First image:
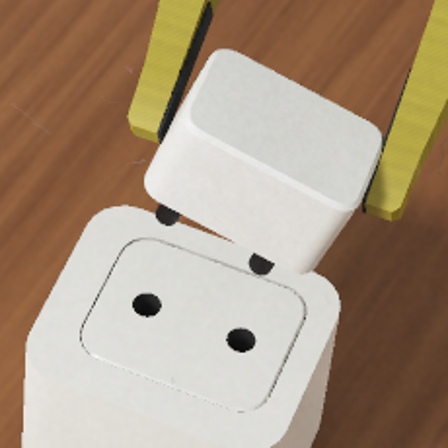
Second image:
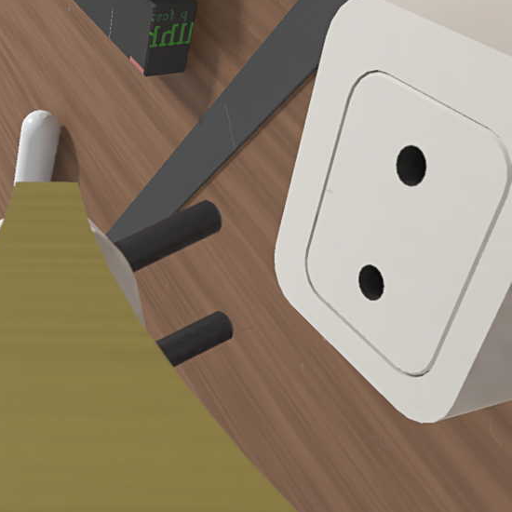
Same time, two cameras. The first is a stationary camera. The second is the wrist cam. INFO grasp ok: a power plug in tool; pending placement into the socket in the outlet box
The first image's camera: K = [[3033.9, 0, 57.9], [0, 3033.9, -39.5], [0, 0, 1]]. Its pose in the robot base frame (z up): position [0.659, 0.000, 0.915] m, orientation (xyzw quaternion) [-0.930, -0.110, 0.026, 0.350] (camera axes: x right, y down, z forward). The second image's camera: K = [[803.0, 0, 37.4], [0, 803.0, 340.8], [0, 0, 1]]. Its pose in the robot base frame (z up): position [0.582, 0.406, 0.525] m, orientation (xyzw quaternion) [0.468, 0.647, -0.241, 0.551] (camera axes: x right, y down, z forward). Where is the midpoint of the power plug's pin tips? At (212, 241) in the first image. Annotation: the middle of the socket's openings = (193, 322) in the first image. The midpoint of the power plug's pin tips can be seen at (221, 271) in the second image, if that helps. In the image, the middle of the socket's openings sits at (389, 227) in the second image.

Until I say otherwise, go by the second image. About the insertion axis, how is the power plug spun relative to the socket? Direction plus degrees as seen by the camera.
CCW 2°
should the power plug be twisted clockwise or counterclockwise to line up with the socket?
clockwise
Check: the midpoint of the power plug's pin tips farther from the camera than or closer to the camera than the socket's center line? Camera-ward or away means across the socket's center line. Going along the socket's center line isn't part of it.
Farther
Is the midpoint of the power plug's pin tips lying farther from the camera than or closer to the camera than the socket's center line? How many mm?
1.2 mm farther
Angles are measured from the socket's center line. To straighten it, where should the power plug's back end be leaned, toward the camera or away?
It should be leaned toward the camera.
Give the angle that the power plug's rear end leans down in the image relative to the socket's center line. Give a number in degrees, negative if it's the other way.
+14
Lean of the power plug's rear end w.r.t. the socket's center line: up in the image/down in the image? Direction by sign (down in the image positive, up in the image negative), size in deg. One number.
+14
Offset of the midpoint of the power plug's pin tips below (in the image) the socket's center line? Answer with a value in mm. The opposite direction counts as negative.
+1.4
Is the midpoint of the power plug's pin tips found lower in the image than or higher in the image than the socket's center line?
Lower
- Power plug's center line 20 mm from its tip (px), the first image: (249, 183)
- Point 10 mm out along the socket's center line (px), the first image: (197, 291)
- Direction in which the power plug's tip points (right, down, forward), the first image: [-0.29, 0.58, 0.76]
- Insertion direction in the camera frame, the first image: [-0.03, 0.66, 0.75]
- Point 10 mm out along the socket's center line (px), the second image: (330, 239)
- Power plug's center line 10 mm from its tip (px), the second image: (155, 303)
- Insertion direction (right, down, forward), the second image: [0.94, -0.20, 0.28]
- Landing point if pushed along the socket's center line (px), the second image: (385, 238)
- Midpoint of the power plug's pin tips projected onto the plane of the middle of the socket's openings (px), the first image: (202, 325)
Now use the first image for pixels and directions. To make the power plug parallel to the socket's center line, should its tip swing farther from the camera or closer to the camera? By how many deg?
2° closer
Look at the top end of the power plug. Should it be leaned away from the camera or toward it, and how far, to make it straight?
Away from the camera, 2 degrees
